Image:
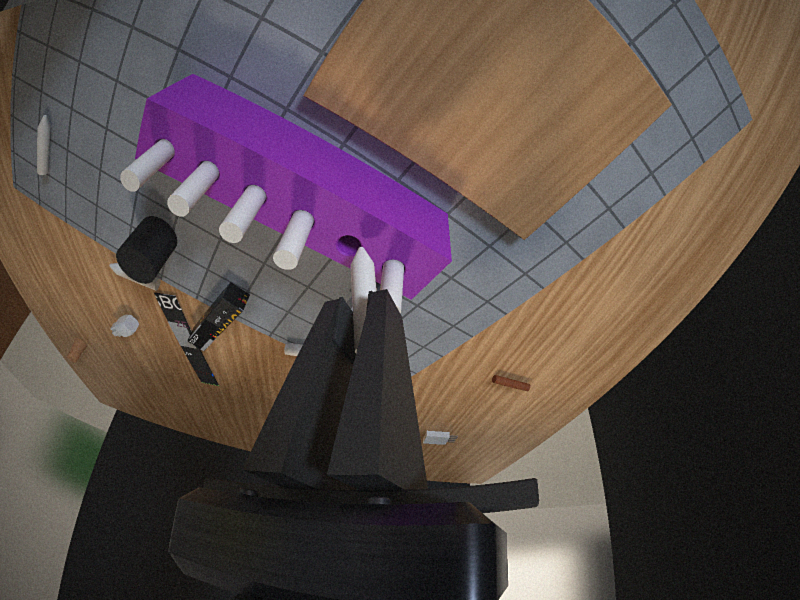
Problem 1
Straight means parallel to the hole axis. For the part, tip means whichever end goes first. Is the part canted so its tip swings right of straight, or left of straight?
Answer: Left

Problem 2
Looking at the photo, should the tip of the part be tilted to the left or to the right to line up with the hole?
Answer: To the right.

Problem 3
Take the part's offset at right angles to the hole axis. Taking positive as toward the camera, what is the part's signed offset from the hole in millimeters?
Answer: +4 mm

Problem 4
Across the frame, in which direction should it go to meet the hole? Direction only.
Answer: left

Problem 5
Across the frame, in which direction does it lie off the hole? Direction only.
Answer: right

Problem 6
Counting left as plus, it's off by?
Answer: -5 mm

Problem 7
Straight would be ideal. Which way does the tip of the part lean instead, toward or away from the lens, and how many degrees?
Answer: Toward the lens, 11°

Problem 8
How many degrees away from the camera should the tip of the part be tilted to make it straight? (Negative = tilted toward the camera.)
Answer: 11°
